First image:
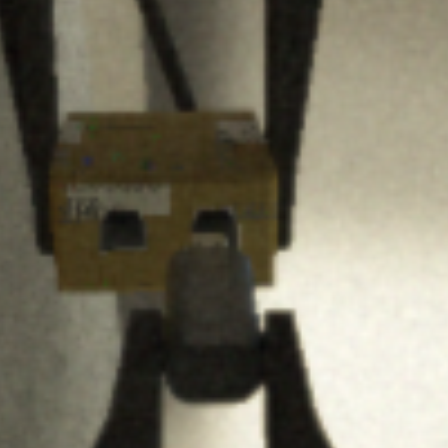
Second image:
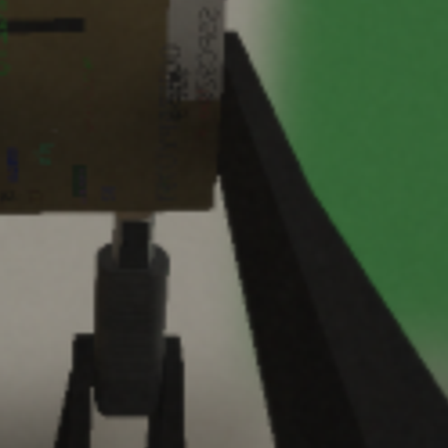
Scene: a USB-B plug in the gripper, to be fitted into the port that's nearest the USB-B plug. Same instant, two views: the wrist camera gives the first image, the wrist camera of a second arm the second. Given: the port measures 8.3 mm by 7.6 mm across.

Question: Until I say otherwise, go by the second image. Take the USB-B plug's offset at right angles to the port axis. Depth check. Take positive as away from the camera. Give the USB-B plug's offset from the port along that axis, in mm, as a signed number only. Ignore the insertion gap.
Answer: +1.9
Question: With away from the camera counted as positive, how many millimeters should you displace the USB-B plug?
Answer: -1.9 mm
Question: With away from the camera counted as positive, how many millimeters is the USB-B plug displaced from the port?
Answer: 1.9 mm
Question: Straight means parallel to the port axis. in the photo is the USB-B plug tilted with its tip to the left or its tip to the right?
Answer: right
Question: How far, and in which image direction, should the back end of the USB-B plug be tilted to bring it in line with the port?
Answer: 1.6° to the right
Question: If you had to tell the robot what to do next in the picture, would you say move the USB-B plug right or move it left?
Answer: I'd say move it right.
